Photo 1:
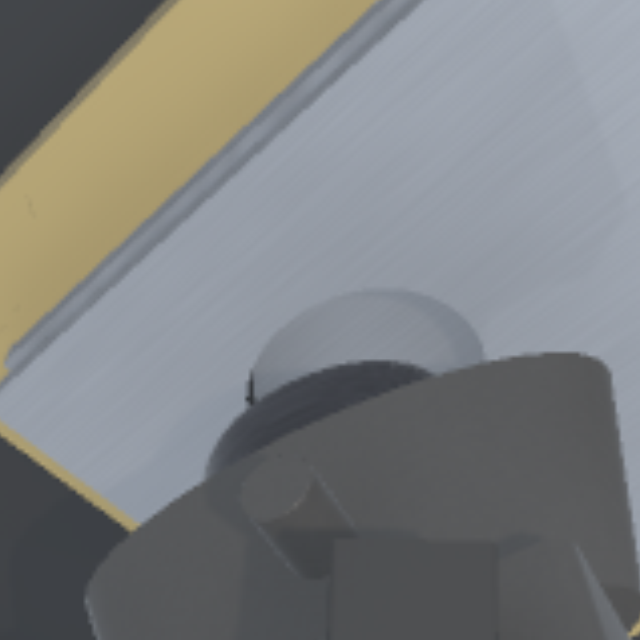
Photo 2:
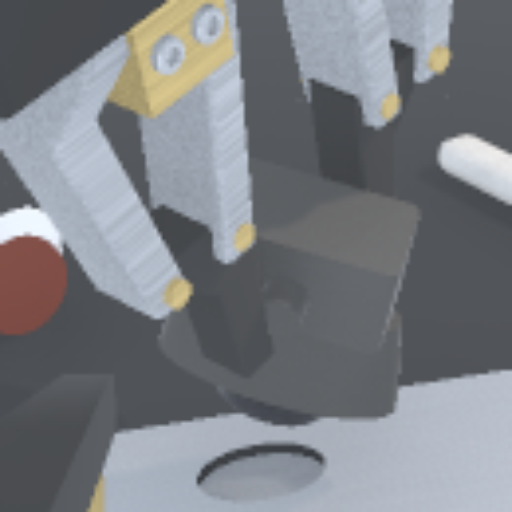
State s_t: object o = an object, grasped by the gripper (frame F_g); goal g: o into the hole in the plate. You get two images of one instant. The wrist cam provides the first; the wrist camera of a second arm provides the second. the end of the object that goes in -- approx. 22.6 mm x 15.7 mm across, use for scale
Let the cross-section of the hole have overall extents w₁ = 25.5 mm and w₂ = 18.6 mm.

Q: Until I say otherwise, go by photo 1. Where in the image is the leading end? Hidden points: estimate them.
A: x=328, y=441
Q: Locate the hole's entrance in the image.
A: x=363, y=389
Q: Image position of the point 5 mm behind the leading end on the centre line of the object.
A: x=338, y=484
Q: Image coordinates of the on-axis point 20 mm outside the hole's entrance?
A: x=321, y=545
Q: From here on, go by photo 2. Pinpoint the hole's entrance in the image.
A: x=261, y=471
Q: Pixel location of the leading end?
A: x=272, y=395
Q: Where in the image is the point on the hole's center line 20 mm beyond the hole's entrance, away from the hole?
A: x=249, y=386
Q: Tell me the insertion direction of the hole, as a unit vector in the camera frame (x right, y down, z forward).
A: [0.08, 0.84, 0.53]
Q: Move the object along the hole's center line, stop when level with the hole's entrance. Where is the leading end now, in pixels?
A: x=280, y=454
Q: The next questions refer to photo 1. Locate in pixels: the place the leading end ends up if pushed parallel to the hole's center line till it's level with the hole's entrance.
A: x=359, y=332
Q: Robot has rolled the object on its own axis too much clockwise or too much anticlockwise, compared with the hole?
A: clockwise
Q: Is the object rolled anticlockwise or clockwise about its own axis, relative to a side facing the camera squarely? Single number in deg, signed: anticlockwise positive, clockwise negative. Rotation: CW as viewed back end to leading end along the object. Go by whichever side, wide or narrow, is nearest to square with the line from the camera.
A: 17.0
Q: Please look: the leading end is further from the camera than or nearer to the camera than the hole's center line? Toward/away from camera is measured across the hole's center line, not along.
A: nearer
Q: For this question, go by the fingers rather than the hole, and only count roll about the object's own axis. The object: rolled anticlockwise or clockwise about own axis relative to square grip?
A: anticlockwise
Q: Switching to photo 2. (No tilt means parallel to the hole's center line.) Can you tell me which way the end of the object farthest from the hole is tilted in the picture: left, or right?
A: Right
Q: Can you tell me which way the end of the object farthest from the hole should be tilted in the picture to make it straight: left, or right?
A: Left
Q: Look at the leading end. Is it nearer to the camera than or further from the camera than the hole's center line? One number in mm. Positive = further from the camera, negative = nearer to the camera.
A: 5
